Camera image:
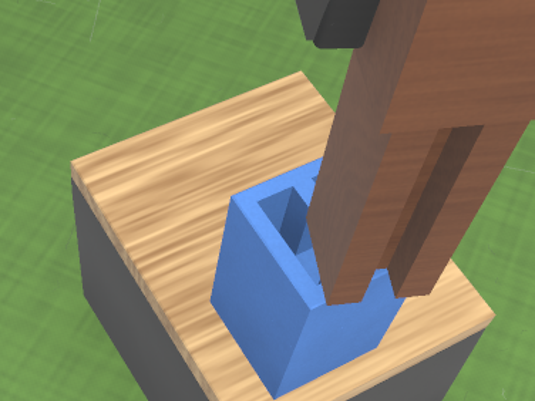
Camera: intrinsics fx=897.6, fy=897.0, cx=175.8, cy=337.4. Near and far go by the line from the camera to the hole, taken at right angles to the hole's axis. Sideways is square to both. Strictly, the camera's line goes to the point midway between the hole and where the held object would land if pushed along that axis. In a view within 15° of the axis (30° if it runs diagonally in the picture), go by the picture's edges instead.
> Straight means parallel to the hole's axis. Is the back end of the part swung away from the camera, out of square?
No
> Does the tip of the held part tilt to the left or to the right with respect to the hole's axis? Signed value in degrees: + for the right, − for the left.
1
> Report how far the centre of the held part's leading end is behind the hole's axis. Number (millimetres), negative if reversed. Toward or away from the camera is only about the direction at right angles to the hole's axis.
-6.5
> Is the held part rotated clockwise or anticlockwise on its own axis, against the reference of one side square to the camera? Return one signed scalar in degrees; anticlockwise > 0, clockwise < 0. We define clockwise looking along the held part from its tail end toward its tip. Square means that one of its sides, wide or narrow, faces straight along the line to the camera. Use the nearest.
32
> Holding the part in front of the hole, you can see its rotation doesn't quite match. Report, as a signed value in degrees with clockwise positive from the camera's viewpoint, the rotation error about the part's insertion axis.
+22 degrees
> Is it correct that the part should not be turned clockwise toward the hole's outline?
Yes
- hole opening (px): (331, 221)
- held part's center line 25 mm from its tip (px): (395, 185)
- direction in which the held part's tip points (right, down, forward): [-0.03, 0.44, 0.90]
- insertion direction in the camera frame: [-0.07, 0.46, 0.89]
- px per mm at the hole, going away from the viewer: 3.7
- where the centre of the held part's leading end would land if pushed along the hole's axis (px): (363, 260)
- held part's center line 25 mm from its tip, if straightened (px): (399, 183)
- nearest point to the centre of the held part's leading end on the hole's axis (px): (334, 216)
